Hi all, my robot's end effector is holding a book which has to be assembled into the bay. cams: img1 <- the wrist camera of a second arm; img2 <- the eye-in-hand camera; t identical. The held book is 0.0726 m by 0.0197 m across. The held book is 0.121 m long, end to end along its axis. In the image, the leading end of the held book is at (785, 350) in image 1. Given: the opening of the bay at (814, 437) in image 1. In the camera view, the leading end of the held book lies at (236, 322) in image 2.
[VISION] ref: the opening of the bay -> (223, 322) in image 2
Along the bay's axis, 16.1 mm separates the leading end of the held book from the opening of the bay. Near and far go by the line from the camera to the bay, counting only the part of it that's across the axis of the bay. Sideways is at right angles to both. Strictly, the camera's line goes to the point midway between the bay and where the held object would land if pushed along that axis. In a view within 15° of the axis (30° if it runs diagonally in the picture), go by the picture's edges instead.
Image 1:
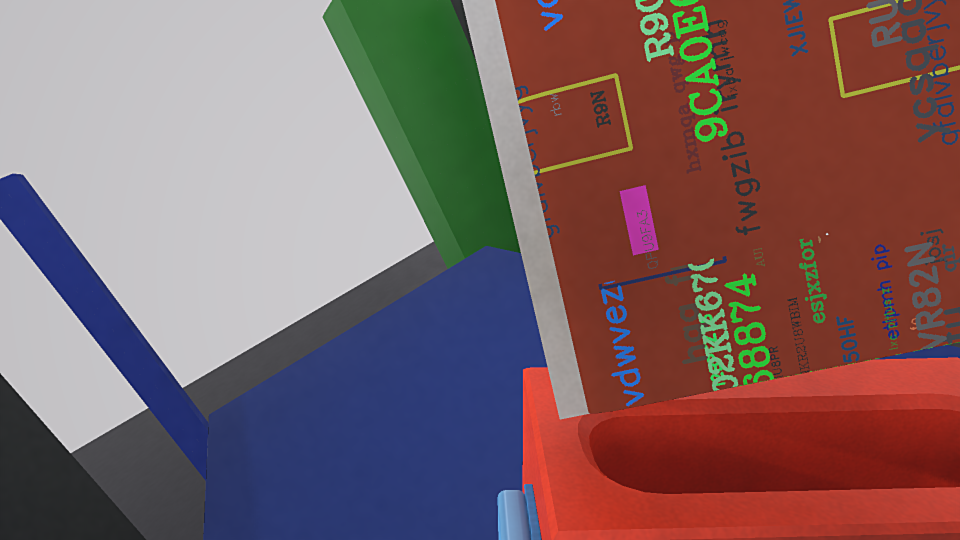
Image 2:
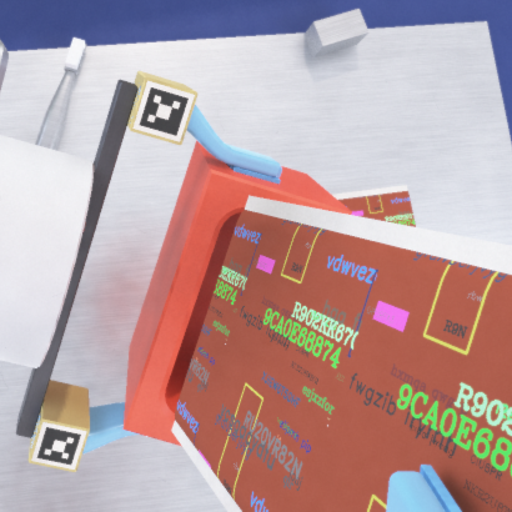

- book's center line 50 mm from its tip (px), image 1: (725, 24)
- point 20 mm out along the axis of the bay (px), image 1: (837, 326)
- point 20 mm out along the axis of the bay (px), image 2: (230, 350)
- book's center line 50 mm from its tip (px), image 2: (322, 380)
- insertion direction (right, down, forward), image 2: [0.02, -0.19, 0.98]
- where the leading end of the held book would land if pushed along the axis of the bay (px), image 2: (230, 301)
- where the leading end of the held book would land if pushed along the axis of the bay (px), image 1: (770, 438)
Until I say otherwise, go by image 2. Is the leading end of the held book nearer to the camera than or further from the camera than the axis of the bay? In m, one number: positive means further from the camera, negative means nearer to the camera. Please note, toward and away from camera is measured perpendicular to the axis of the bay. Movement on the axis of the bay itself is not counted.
-0.0063
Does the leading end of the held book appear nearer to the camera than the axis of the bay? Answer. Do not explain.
yes
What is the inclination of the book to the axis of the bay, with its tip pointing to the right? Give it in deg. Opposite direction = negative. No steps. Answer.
-16.7
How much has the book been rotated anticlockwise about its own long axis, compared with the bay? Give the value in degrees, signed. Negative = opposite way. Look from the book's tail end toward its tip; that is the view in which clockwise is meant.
-3.1
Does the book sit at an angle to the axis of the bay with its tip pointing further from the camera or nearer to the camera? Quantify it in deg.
further, 3.8 deg
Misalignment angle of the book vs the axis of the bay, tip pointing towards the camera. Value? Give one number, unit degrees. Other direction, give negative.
-3.8
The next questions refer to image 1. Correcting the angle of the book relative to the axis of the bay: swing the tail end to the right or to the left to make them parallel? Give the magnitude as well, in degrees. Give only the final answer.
right, 16.8 deg
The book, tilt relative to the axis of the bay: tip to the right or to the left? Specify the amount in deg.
right, 16.8 deg
